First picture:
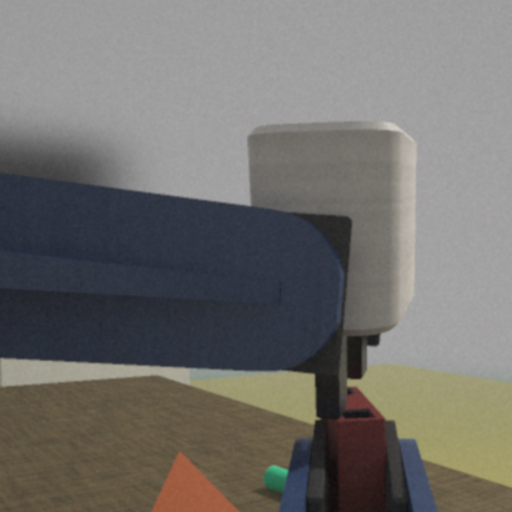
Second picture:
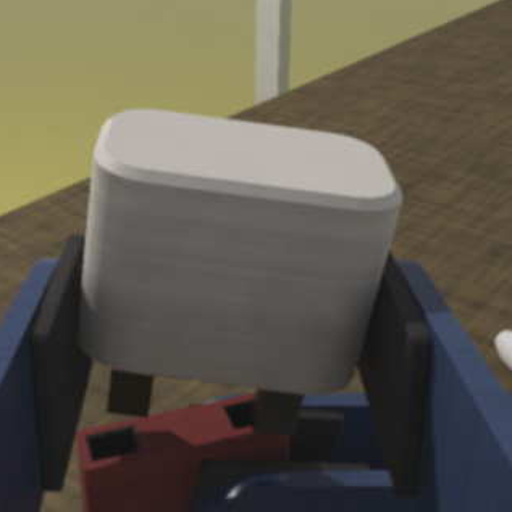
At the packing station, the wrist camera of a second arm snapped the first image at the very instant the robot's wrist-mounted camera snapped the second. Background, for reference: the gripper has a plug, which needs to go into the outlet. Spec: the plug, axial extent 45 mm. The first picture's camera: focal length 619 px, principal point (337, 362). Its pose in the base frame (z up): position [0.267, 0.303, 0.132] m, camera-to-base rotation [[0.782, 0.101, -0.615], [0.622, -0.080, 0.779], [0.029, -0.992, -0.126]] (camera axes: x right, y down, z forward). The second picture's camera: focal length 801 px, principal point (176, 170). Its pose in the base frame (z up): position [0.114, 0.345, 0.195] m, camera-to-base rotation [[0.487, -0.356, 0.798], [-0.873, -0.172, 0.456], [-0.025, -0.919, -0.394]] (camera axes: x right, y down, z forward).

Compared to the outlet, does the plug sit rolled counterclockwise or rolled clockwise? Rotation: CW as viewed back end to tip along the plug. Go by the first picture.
clockwise
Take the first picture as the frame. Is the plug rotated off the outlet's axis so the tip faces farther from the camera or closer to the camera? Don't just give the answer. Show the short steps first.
If it were straight, the plug would be seen about 80° from end-on
It's seen about 72° from end-on
Its back end leans 80 - 72 = 8° closer to the camera, so its tip points farther from the camera
=> farther
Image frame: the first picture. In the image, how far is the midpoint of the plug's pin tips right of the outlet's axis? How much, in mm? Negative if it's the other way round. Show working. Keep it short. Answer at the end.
Tip at (344, 392), outlet at (348, 401)
Gap along the axis ≈ 2.1 mm
Pushed straight in, it lands at (344, 404)
Its miss has a component of 3.2 px left
Scale that way ≈ 5.39 px/mm
Offset = 3.2 / 5.39 = 0.6 mm
=> -0.6
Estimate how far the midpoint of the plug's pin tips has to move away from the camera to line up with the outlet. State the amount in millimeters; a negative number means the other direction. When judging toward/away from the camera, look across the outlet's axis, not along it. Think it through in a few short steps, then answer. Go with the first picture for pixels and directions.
The first picture: tip at (344, 392), outlet at (348, 401)
The second picture: tip at (200, 417), outlet at (184, 427)
Let g be the gap along the axis, d the offset away from the first picture's camera, and s the offset to the right in the first picture
s ≈ -0.6 mm
In the first picture it looks 1.6 mm out along the axis: 0.98 g + 0.19 d = 1.6
In the second picture it looks 2.5 mm across the axis (right is positive): -0.99 d - 0.15 s = 2.5
Solving: g = 2.1 mm, d = -2.4 mm
=> 2.4
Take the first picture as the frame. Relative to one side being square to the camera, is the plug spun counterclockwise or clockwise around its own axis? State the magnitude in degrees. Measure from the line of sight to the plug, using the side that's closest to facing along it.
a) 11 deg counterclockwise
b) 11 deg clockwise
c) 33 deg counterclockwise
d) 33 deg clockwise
b
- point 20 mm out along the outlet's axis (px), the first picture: (345, 294)
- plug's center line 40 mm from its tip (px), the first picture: (341, 163)
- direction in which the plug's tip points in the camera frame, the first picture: [0.02, 0.96, 0.27]
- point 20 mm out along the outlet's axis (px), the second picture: (182, 321)
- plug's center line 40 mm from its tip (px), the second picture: (242, 182)
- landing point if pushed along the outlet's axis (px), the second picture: (200, 428)
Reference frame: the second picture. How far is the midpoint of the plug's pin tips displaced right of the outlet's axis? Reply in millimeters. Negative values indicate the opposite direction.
2.5
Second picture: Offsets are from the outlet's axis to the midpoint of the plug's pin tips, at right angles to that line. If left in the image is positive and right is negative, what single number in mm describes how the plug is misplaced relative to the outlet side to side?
-2.5 mm
